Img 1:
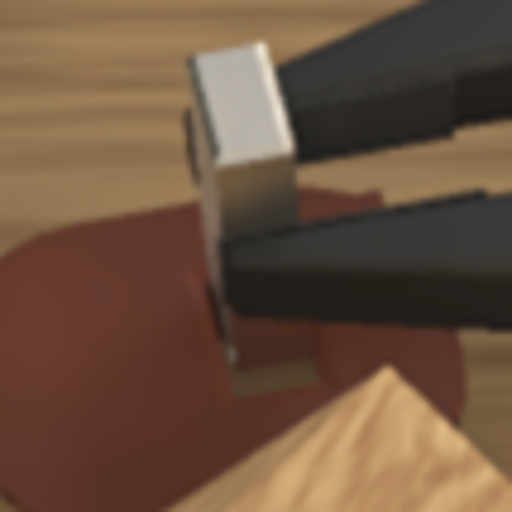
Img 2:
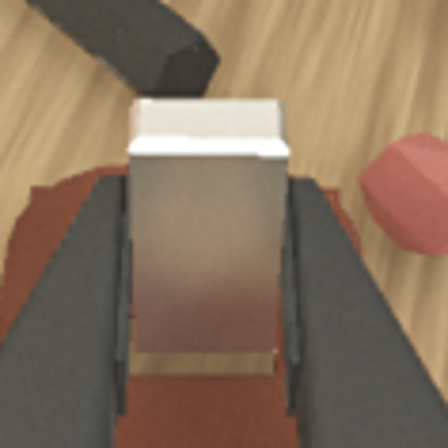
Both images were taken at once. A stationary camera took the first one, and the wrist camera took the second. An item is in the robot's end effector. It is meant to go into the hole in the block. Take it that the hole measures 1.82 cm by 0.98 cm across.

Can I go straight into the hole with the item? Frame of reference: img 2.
Yes. It's lined up and straight, so slide it straight in.

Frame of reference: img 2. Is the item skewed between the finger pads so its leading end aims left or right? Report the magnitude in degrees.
0 degrees
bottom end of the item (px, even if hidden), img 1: (260, 317)
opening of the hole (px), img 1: (261, 327)
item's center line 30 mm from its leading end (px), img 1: (241, 125)
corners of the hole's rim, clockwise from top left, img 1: (203, 277), (287, 262), (319, 377), (233, 393)
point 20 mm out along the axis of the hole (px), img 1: (249, 201)
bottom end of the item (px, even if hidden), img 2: (204, 332)
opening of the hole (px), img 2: (201, 339)
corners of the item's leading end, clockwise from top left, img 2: (144, 312), (264, 313), (265, 353), (143, 352)
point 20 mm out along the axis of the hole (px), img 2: (203, 223)
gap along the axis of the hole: 1.2 mm
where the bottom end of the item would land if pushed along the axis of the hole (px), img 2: (204, 339)
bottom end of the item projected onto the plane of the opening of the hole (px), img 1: (260, 324)
